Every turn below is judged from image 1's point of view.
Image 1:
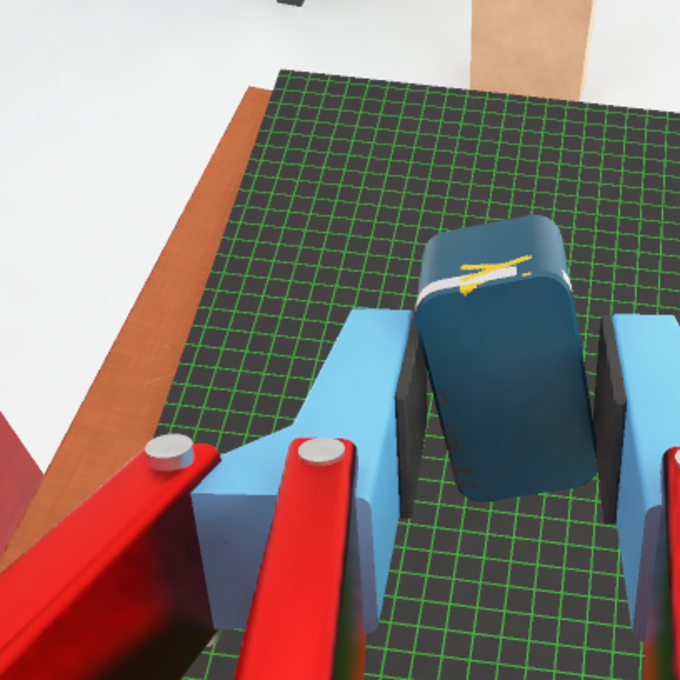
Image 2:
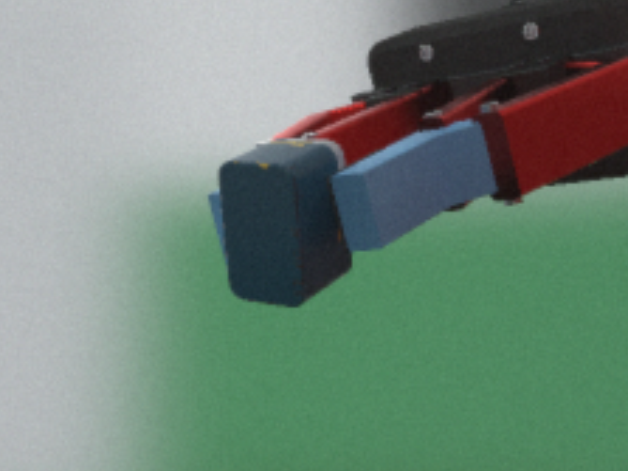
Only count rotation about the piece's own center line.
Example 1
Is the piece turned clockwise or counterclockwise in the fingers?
Counterclockwise
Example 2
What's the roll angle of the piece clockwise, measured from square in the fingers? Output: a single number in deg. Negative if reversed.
-12
